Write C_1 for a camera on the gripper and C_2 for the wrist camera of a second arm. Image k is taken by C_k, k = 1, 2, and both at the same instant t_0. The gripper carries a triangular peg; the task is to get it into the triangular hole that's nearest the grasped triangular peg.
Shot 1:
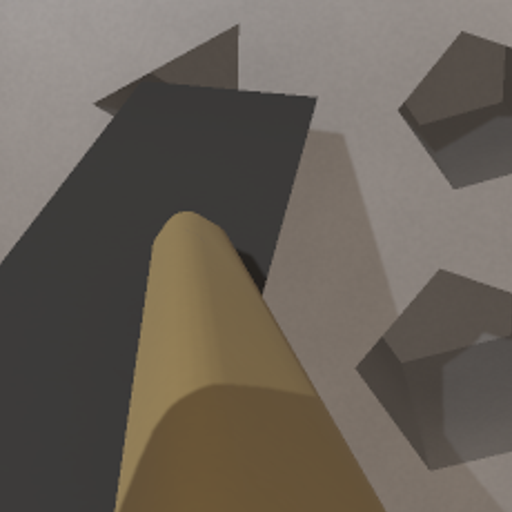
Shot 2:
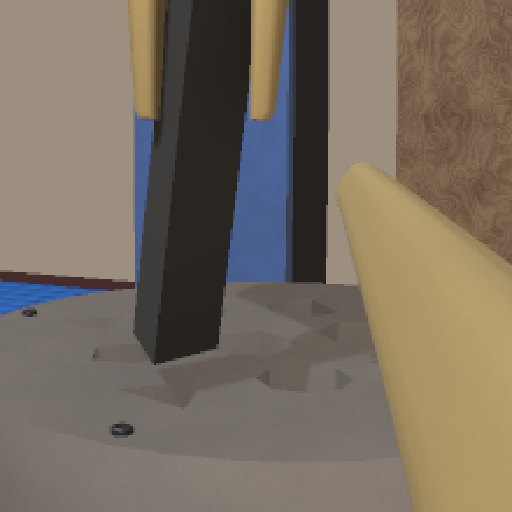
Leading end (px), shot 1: (225, 137)
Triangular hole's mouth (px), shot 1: (188, 106)
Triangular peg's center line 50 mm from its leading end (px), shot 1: (147, 304)
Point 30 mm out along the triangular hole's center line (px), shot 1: (175, 165)
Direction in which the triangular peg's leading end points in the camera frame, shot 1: [0.23, -0.26, 0.94]
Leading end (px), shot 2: (168, 348)
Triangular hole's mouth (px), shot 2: (168, 392)
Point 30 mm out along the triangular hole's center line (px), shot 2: (167, 274)
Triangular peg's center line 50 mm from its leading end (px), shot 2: (189, 152)
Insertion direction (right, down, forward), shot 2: [-0.01, 0.99, 0.11]
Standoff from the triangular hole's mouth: 10.0 mm
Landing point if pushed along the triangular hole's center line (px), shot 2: (168, 386)
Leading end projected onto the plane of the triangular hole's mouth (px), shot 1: (227, 119)
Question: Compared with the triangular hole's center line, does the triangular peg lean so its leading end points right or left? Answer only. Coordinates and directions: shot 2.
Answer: Left
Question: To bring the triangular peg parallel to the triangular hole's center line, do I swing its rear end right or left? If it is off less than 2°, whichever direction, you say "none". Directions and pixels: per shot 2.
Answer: Left
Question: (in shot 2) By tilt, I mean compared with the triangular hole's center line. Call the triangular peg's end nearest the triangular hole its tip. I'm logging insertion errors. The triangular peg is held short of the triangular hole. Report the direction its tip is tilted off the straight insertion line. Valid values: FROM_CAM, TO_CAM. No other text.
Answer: FROM_CAM
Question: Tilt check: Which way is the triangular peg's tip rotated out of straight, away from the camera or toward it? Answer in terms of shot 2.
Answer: The tip is rotated 6° away from the camera.
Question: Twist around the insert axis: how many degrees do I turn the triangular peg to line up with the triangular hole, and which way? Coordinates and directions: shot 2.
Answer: 33°, counterclockwise
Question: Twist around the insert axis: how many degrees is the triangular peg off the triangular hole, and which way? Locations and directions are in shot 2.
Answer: 33°, clockwise
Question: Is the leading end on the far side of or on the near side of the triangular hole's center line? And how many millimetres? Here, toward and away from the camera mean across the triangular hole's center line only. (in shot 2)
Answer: Far side, 5.6 mm
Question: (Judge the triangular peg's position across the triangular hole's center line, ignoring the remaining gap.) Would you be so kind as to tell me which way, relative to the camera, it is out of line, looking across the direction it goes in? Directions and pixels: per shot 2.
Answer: Away from the camera
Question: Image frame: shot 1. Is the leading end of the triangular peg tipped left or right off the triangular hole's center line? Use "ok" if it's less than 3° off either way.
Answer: Right
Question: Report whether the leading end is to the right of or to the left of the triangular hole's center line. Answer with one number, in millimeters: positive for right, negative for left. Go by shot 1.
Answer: 5.3
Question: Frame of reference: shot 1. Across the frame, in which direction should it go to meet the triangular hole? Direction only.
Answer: left
